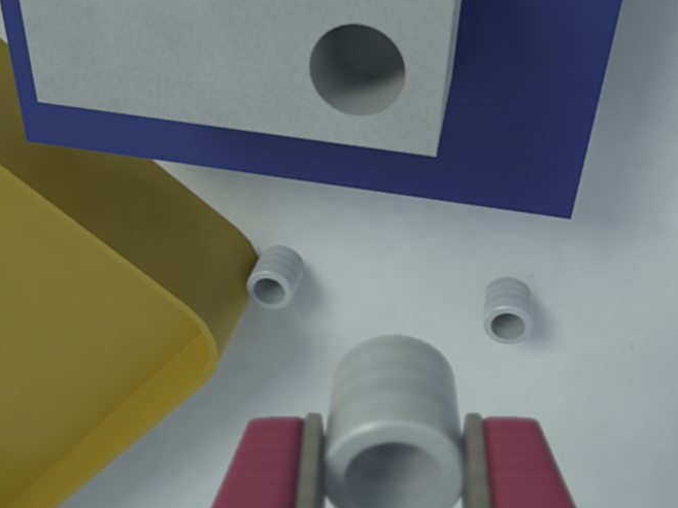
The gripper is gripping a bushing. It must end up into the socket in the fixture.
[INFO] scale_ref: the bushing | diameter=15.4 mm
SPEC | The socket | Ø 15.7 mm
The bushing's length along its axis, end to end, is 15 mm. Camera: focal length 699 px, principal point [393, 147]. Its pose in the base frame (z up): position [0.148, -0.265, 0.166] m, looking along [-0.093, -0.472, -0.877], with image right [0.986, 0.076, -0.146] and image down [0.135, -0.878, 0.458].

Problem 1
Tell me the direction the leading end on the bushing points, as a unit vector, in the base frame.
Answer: [-0.14, -0.12, -0.98]
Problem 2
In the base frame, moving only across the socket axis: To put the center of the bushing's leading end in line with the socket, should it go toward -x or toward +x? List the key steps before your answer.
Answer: Move to the right ≈ -18.3 mm, along [0.98, -0.20, 0.00]
Move away from the viewer ≈ -21.6 mm, along [-0.20, -0.98, 0.00]
x: -18.3 × 0.98 + -21.6 × -0.2 = -13.6 mm
So: -x
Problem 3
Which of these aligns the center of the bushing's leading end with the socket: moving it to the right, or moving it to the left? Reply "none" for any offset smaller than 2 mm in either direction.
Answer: left
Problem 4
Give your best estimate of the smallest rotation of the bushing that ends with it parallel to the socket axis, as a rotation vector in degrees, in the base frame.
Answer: [7, -8, 0]
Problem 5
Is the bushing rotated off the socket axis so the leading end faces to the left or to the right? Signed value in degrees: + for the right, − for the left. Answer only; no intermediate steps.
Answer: -6
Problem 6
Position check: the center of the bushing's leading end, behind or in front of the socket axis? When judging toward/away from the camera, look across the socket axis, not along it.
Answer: behind
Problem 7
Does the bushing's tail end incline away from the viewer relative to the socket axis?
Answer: no
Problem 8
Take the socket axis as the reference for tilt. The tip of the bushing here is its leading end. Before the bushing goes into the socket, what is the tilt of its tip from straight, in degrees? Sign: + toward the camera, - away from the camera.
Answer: -9°
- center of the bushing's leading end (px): [393, 386]
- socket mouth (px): [357, 71]
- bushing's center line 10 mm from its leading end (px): [393, 447]
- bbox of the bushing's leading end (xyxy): [332, 334, 455, 434]
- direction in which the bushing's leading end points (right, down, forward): [0.00, -0.36, 0.93]
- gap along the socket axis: 40.1 mm
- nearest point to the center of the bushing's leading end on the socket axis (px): [287, 203]
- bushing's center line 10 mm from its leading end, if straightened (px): [380, 453]
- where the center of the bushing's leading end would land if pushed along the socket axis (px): [426, 212]
